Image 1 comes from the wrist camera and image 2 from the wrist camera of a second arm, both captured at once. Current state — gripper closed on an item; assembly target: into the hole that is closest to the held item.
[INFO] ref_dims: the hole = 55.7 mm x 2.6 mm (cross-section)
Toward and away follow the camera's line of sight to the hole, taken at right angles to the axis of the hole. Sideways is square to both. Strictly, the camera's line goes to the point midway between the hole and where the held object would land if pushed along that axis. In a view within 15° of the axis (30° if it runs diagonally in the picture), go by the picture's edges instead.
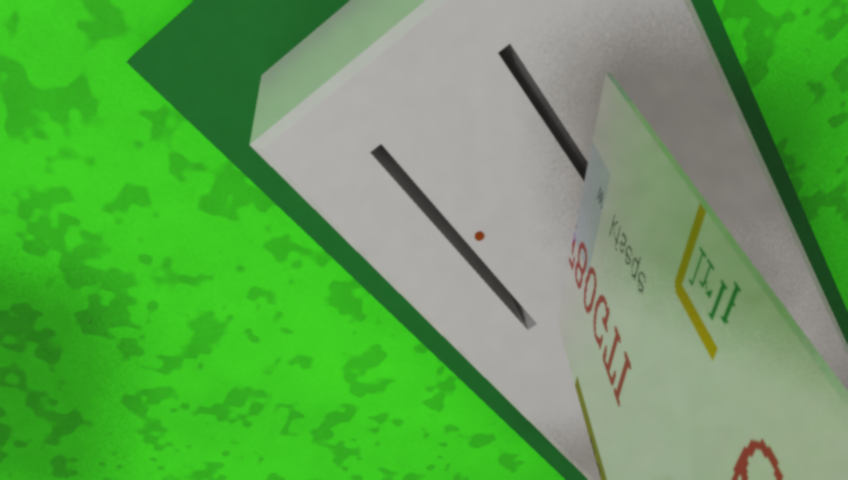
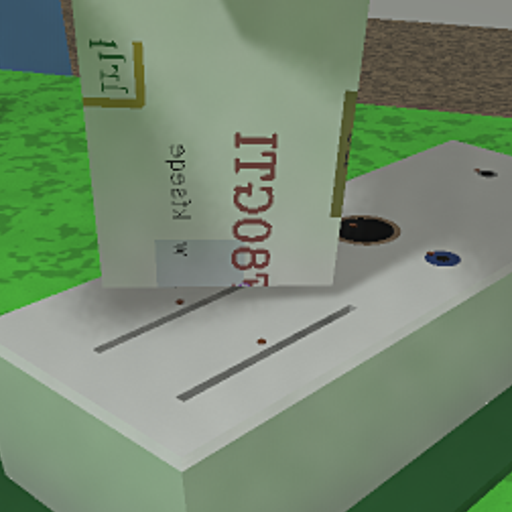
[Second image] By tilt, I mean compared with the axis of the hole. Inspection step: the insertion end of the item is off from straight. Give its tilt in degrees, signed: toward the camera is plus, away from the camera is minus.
-9°
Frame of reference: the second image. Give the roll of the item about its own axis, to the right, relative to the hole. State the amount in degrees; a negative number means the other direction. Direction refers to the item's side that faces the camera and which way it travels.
-38
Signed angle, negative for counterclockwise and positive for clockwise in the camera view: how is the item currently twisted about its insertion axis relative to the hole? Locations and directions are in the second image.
38°
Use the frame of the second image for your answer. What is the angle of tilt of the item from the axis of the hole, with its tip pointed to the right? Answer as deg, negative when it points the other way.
-4
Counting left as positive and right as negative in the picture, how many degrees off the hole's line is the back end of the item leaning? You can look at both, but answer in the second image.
-4°
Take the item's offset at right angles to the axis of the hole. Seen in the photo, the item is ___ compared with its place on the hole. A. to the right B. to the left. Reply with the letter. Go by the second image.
A
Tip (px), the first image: x=580, y=212
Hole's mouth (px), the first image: x=580, y=163
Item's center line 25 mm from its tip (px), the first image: x=614, y=296
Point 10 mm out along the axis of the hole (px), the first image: x=601, y=185
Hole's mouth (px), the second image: x=191, y=308
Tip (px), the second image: x=220, y=285
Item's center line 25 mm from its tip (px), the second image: x=222, y=188
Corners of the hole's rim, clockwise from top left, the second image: x=92, y=349, x=268, y=269, x=275, y=272, x=99, y=353
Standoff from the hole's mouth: 5.8 mm
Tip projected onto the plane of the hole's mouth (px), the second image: x=222, y=308
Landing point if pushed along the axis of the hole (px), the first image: x=569, y=198
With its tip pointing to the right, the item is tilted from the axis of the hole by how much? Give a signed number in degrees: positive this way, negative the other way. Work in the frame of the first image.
9
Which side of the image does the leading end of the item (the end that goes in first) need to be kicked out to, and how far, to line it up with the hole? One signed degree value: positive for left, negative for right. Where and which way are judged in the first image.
9°
